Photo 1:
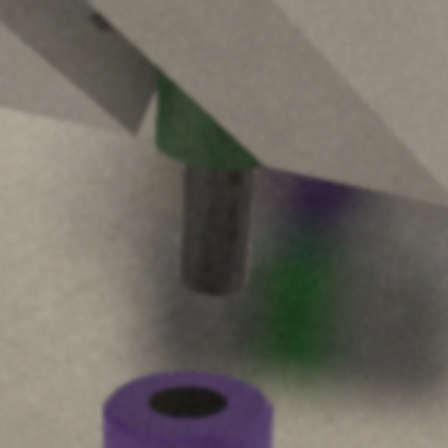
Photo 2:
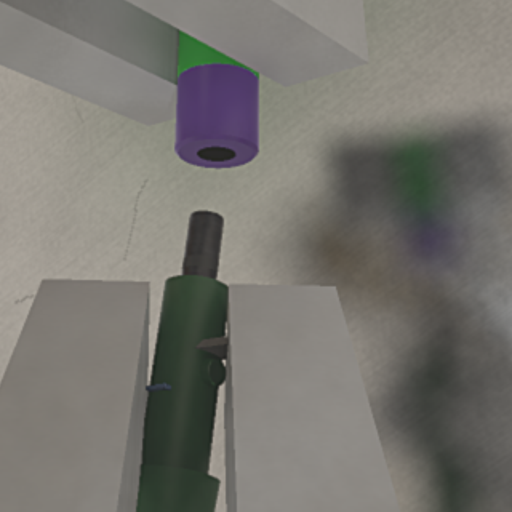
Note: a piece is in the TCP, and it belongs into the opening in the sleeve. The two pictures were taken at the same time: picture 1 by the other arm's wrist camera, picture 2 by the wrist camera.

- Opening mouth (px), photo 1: (187, 402)
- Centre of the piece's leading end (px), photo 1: (212, 279)
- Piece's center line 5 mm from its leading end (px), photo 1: (218, 194)
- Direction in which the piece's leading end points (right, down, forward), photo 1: [-0.06, 0.91, 0.41]
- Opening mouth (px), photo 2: (216, 154)
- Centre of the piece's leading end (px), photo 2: (207, 217)
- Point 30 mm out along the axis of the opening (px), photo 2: (209, 435)
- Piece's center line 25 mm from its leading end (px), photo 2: (175, 453)
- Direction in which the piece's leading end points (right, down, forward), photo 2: [0.12, -0.86, 0.49]
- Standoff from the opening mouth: 7.0 mm
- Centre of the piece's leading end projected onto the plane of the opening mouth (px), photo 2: (208, 157)
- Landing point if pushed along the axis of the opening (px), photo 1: (210, 400)

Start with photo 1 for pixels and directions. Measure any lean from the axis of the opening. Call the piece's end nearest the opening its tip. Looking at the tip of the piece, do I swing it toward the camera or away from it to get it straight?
Toward

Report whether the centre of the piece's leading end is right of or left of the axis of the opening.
Right

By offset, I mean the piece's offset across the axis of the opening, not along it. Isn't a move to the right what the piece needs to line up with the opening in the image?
No

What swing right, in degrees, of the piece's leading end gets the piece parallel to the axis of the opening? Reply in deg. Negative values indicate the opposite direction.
3

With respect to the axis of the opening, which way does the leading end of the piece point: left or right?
Left

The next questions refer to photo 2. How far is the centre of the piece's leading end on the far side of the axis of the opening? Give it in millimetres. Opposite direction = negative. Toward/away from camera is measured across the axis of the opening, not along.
0.9

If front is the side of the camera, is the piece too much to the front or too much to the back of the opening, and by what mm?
Too much to the back, 0.9 mm.
